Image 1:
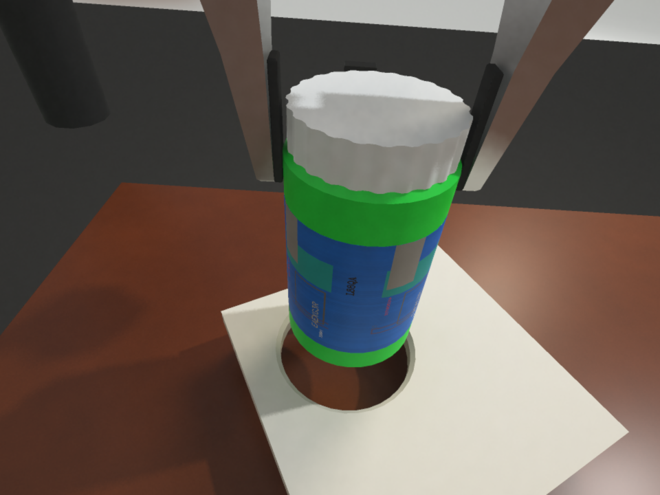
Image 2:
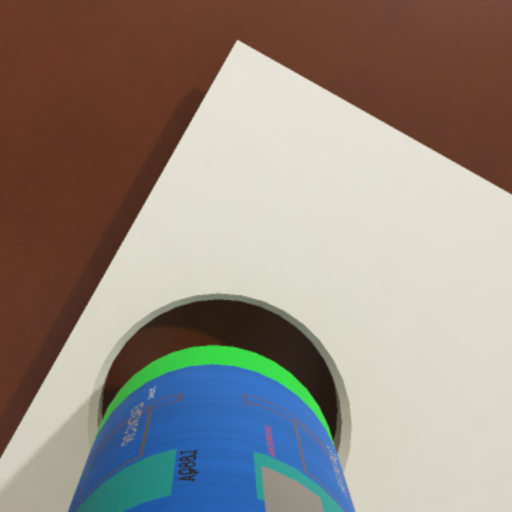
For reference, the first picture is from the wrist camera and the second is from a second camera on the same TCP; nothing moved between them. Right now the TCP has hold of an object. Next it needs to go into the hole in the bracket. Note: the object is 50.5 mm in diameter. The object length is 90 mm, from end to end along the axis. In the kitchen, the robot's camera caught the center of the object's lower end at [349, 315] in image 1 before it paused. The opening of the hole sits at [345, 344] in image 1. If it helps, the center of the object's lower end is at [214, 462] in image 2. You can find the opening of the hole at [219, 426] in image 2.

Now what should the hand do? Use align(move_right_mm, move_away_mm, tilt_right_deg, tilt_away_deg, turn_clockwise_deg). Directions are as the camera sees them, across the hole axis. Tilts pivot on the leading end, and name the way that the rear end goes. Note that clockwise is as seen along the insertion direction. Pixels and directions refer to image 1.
align(0.2, -1.9, 0, 0, 0)
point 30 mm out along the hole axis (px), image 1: [351, 302]
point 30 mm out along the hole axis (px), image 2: [218, 503]
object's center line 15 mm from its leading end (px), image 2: [213, 506]
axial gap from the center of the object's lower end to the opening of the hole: 0.0187 m
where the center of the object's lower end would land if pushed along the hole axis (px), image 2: [215, 419]
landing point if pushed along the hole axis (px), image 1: [345, 340]
